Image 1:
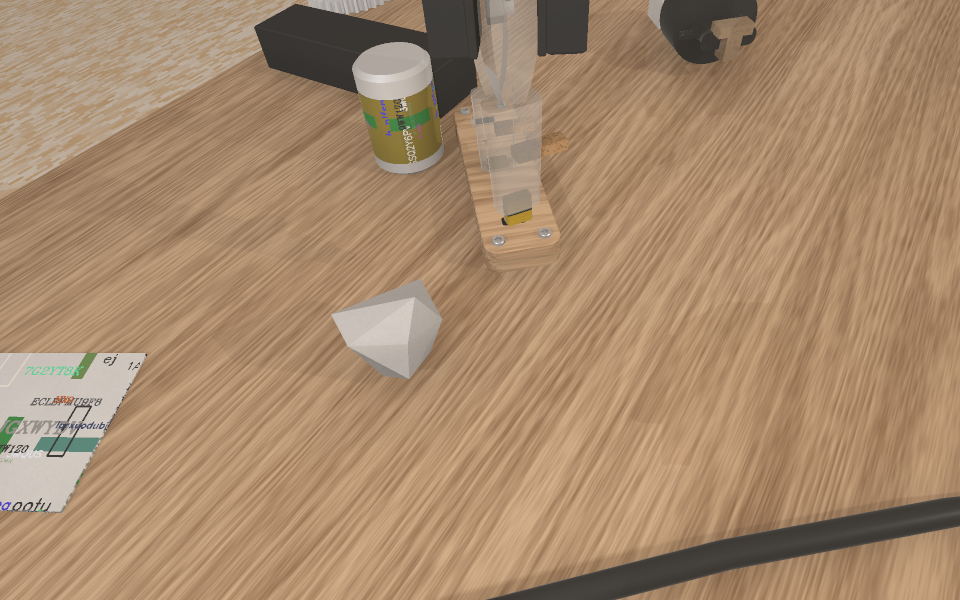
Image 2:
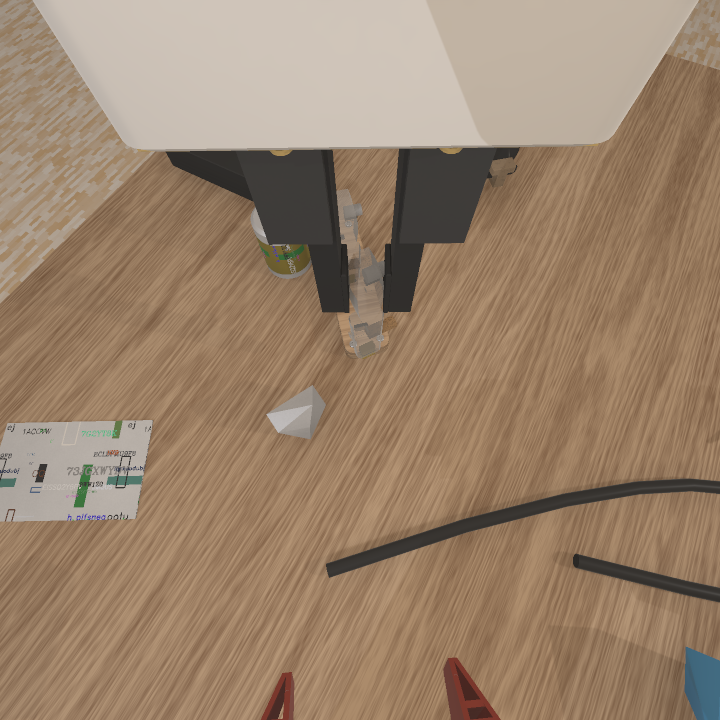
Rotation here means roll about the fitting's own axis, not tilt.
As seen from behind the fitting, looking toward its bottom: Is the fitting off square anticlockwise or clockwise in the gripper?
Anticlockwise

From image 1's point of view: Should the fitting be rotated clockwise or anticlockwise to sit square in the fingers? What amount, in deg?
Clockwise, 27°

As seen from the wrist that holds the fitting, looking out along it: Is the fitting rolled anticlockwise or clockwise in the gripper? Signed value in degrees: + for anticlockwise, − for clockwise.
27

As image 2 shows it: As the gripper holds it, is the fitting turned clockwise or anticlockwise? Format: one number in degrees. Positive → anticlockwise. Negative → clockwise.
27

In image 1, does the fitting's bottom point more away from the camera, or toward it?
Away
